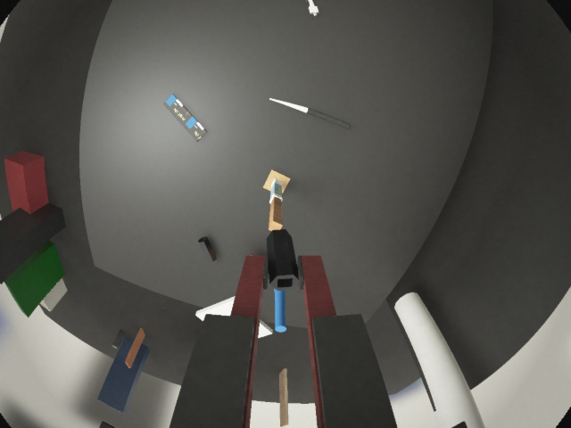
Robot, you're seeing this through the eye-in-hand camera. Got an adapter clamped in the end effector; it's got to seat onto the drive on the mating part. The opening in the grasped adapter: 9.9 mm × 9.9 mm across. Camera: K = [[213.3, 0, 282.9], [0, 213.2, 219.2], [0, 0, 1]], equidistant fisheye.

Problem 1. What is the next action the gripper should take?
Tilt the adapter's tail end 5° left and 12° towards the camera, pivoting on its leading end. Turn it 27° clockwise, as seen from its tail end. Shift the adapter 3.1 mm left and 2.8 mm away from the camera. Then slide it straight on.
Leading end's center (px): (279, 237)
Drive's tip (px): (275, 227)
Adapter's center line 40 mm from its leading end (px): (284, 278)
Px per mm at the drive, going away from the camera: 1.0
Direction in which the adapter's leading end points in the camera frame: [-0.10, -0.62, 0.78]
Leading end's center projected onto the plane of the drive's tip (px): (278, 224)
